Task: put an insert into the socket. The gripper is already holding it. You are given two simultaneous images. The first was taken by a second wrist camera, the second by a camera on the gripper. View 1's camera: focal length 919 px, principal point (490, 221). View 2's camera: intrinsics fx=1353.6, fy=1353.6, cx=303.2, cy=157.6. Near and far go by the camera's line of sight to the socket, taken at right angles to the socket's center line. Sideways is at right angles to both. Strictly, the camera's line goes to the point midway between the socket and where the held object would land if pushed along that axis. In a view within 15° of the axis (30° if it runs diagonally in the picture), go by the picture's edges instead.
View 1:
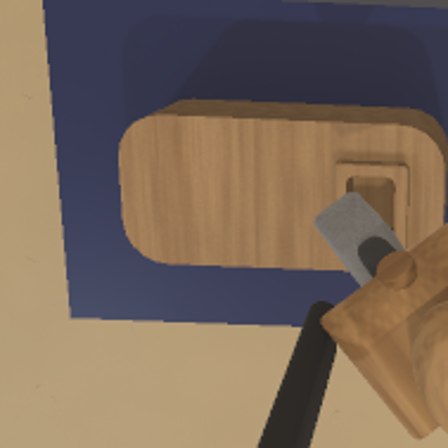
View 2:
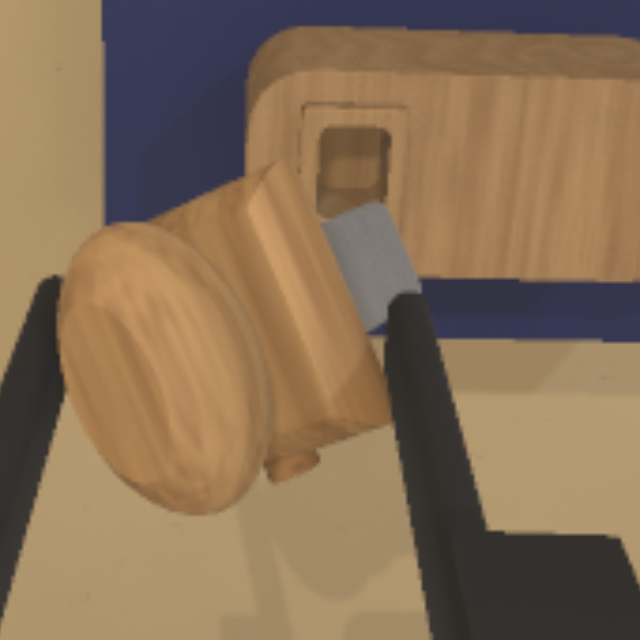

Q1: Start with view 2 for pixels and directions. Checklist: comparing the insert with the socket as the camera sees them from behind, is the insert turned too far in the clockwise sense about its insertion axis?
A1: No
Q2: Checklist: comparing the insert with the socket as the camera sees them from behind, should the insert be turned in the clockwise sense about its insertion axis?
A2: Yes
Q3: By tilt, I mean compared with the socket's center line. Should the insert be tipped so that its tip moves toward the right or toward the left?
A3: Its tip should move toward the left.
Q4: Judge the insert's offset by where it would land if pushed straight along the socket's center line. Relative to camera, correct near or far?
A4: Near
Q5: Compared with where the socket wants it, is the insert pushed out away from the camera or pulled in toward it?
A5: Pushed out
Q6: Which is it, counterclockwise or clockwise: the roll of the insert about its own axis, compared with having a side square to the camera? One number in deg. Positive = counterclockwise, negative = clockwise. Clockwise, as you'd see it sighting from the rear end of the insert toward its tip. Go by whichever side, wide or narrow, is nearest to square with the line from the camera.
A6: -4
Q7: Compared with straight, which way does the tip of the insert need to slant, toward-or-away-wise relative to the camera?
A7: Toward the camera
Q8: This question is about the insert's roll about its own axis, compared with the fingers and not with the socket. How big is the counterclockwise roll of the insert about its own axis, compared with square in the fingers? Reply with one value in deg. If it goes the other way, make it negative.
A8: 30
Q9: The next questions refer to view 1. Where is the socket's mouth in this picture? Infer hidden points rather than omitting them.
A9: (370, 210)
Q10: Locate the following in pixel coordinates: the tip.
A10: (349, 228)
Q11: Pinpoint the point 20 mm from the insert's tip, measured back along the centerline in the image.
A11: (385, 270)
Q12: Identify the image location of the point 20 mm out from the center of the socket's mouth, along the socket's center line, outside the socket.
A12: (360, 233)
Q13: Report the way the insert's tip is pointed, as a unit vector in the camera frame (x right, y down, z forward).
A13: [-0.49, -0.43, 0.75]
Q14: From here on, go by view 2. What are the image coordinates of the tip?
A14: (374, 259)
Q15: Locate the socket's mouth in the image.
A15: (352, 173)
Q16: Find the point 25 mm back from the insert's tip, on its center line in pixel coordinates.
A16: (304, 295)
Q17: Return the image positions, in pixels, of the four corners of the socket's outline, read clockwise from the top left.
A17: (319, 125), (392, 127), (384, 220), (314, 218)
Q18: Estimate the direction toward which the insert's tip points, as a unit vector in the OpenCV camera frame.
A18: [0.45, -0.14, 0.88]
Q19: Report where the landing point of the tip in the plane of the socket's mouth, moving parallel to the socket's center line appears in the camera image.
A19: (360, 191)
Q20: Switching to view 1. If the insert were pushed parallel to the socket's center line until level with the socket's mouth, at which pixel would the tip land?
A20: (364, 197)
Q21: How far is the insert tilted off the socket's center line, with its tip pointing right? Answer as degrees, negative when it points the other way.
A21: -32
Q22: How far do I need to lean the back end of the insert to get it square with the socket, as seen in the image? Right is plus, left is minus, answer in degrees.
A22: -32°
